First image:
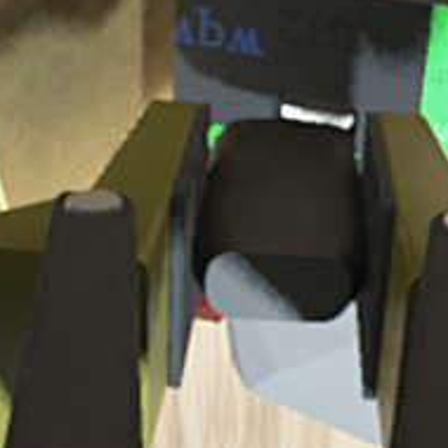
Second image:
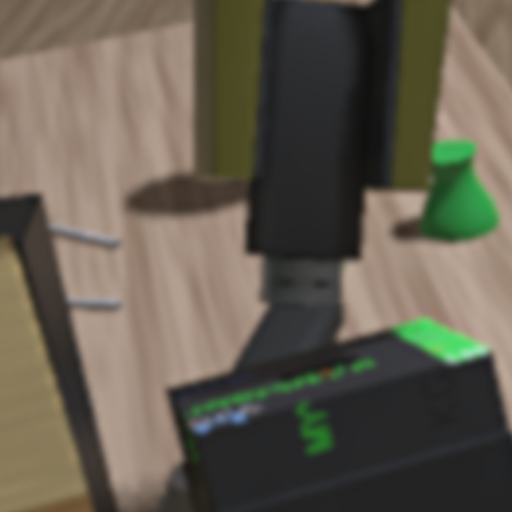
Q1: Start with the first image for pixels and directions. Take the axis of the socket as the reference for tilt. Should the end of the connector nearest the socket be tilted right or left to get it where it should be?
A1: right

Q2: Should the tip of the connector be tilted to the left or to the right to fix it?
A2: The tip should be tilted to the right.

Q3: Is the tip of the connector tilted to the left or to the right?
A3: The tip is tilted to the left.

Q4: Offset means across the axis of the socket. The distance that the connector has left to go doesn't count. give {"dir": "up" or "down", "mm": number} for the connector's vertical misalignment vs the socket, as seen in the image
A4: {"dir": "up", "mm": 0.8}

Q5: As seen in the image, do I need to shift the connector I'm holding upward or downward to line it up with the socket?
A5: downward

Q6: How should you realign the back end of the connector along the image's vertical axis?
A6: Tilt it down

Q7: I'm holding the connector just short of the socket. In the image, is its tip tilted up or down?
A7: Down

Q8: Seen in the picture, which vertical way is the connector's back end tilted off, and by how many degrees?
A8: Up, 3°
